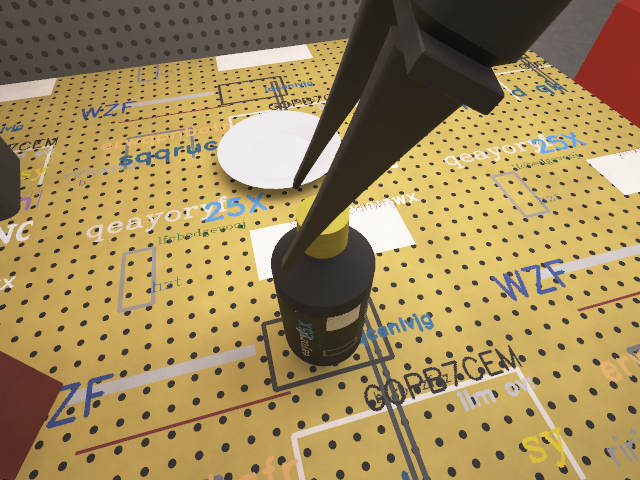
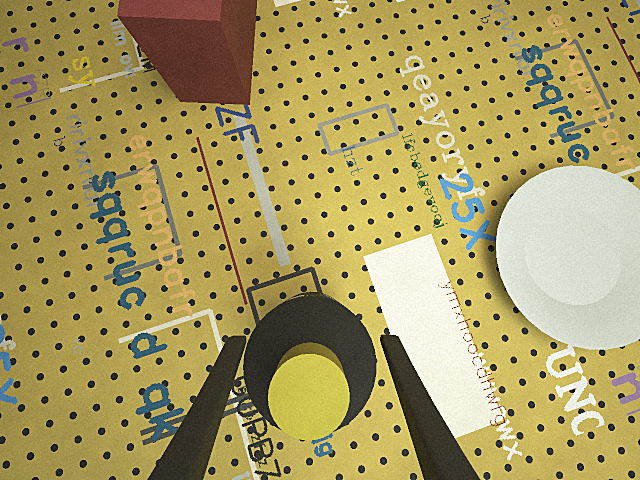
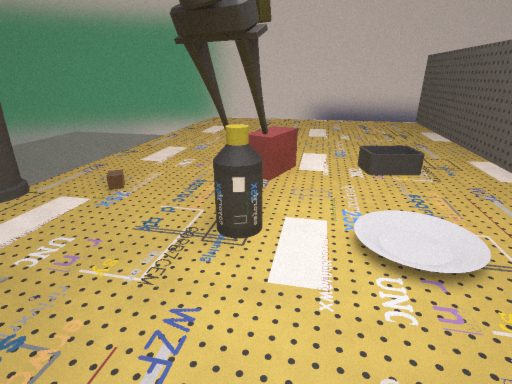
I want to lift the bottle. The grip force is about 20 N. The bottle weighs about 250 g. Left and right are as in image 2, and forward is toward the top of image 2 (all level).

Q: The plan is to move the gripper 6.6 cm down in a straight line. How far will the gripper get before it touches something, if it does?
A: About 2.9 cm
